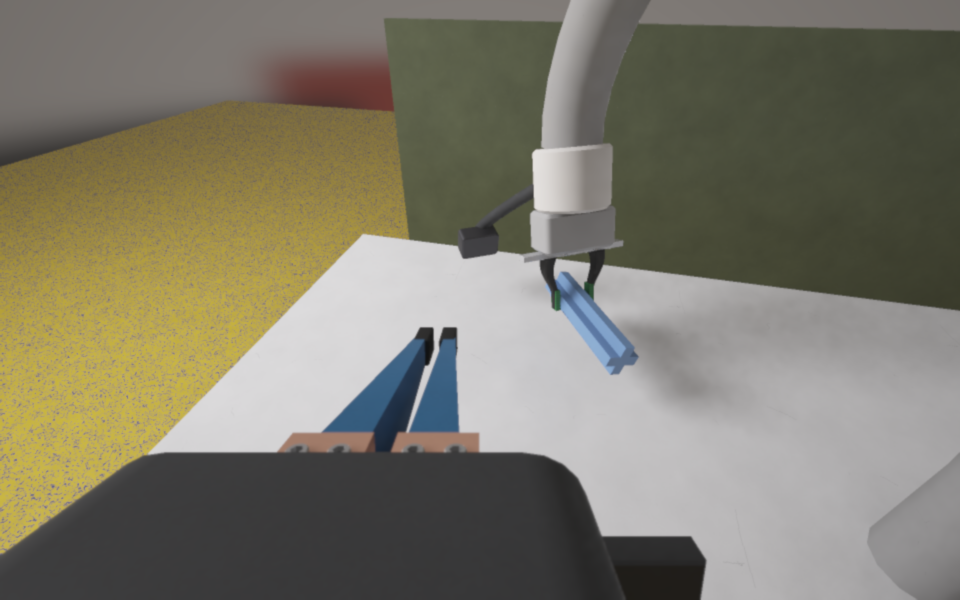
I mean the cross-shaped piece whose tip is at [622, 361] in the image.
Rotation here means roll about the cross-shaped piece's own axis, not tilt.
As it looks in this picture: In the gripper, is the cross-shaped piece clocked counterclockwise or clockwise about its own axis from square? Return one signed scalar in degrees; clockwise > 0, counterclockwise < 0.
14.8
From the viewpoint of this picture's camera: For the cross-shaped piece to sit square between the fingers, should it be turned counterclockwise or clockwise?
counterclockwise
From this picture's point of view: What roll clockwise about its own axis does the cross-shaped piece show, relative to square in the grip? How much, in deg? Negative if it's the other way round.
14.8
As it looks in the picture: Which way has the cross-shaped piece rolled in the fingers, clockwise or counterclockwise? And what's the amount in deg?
clockwise, 14.8 degrees
